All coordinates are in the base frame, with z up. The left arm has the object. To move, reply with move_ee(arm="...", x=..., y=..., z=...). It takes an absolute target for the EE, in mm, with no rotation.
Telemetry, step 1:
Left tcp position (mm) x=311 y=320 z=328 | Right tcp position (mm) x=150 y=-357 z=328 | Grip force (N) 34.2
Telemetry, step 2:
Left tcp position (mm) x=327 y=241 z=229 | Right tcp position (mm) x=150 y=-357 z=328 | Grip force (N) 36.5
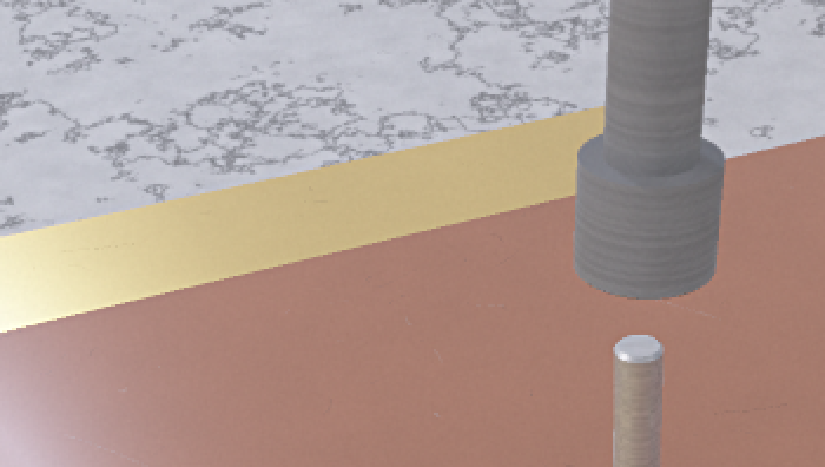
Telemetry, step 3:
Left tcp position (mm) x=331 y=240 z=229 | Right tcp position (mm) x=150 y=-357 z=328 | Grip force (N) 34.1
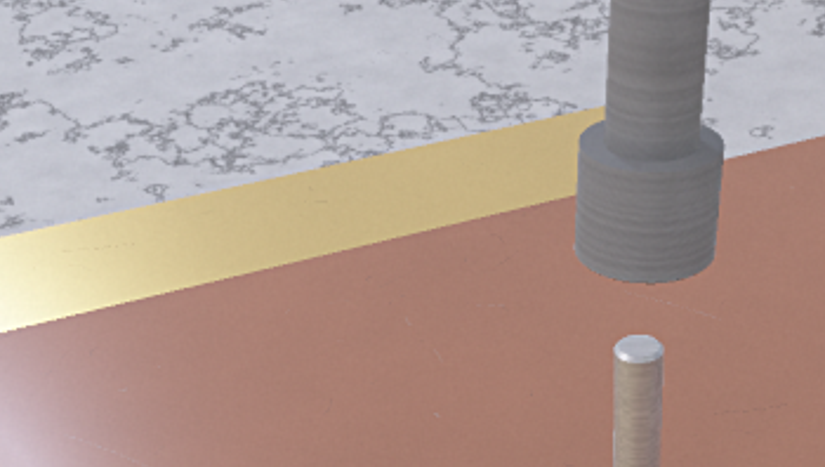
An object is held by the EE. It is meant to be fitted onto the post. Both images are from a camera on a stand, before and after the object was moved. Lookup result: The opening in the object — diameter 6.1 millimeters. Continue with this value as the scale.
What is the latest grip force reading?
34.1 N
